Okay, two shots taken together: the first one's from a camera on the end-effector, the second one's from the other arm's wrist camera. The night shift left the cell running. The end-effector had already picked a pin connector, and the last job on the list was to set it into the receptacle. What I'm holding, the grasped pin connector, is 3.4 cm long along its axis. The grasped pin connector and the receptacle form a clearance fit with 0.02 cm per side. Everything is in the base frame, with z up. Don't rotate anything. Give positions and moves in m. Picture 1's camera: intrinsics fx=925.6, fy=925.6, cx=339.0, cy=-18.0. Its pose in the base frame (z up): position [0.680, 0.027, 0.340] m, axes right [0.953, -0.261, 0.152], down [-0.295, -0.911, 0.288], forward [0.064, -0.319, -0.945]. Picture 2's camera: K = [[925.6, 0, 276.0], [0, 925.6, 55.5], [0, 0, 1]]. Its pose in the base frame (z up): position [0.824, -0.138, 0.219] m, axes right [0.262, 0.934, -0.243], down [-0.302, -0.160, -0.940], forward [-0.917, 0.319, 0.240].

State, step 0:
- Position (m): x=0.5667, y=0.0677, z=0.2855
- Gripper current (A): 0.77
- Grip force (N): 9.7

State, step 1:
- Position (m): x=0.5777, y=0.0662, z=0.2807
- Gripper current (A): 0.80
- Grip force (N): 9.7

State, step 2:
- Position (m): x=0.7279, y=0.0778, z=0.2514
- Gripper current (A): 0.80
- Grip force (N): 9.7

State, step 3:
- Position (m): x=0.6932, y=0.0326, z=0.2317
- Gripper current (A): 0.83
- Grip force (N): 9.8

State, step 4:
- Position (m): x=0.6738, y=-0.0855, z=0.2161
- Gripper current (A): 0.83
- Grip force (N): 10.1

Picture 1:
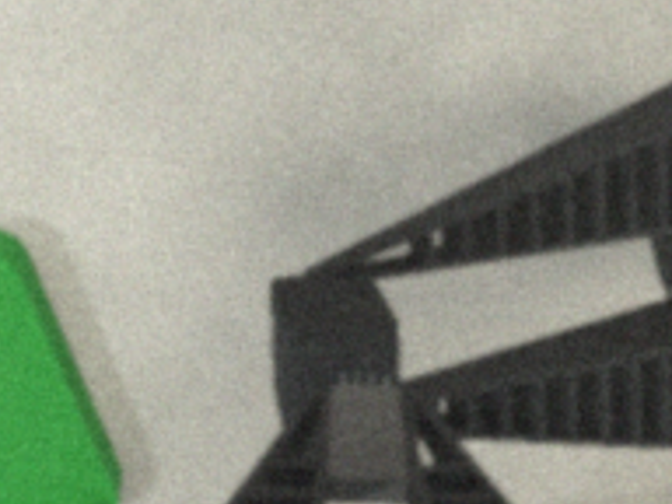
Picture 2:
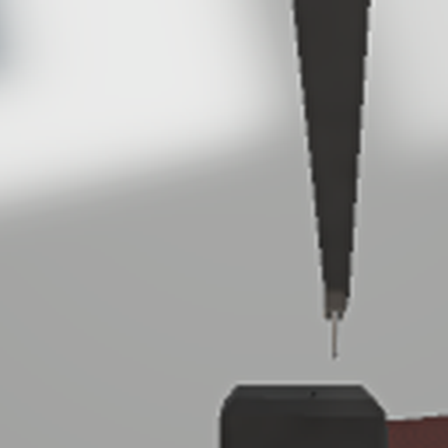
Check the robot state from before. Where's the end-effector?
x=0.6738, y=-0.0855, z=0.2161
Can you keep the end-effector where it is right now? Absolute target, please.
x=0.6738, y=-0.0855, z=0.2161
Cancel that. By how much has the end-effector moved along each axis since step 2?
x=-0.0541, y=-0.1633, z=-0.0353
